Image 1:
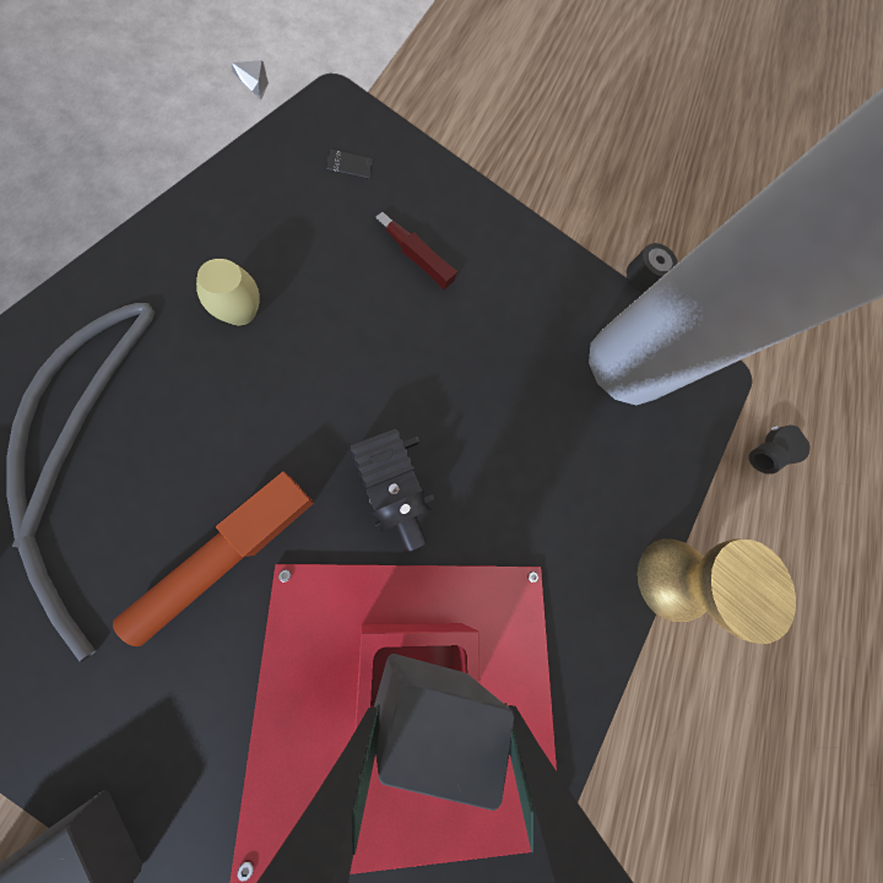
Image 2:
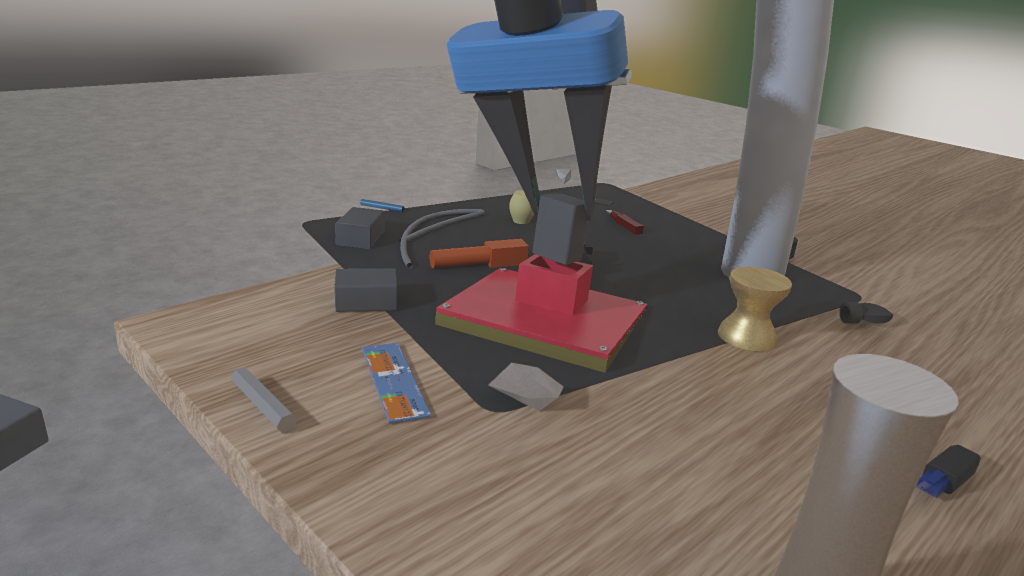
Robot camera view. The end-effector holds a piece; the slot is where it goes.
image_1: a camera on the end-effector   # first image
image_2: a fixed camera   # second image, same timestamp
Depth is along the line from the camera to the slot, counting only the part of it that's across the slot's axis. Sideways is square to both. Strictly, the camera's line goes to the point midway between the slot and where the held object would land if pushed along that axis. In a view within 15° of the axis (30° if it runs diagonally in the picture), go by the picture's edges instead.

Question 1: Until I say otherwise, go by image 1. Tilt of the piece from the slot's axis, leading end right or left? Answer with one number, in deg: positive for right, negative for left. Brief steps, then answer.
Leading end at (422, 697)
30 mm back along its center line: (437, 722)
If it were straight, that would be at (435, 723)
The difference has a component of 1.9 px right
At about 3.34 px/mm, that's 1.9 / 3.34 = 0.6 mm
Its back end leans asin(0.6 / 30) = 1° that way, so its leading end points left
Final answer: -1

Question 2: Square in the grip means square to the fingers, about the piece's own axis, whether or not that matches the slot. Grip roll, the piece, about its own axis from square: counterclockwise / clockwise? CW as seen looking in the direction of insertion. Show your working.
Across its leading end, its midline runs from (414, 732) to (430, 664)
Square in the fingers, that would run from (422, 732) to (422, 663)
So it's rolled about 15° clockwise
Final answer: Clockwise

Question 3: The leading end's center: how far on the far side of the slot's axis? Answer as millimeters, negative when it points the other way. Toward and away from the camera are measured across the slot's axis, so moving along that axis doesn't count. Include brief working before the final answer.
Image 1: leading end at (422, 697), slot at (420, 685)
Image 2: leading end at (556, 256), slot at (556, 264)
Let g be the gap along the axis, d the offset away from image 1's camera, and s the offset to the right in image 1
s ≈ -1.4 mm
In image 1 it looks 3.8 mm out along the axis: 0.25 g + 0.97 d + 0.01 s = 3.8
In image 2 it looks 6.5 mm out along the axis: 0.95 g - 0.3 d + 0.07 s = 6.5
Solving: g = 7.6 mm, d = 2.0 mm
Final answer: +2.0

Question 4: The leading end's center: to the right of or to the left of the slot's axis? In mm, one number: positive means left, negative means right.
+1.4

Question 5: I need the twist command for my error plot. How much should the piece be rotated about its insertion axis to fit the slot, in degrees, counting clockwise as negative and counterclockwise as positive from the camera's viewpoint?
15°

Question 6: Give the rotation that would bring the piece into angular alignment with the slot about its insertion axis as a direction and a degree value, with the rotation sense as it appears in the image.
anticlockwise 15 deg
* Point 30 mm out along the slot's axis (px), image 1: (432, 707)
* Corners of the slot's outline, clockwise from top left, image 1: (373, 647), (467, 644), (468, 724), (368, 730)
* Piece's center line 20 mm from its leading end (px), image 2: (560, 233)
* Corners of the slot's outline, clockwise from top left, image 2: (527, 263), (540, 255), (585, 265), (573, 274)
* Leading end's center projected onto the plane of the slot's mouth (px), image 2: (555, 265)
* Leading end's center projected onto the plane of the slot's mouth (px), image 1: (420, 692)
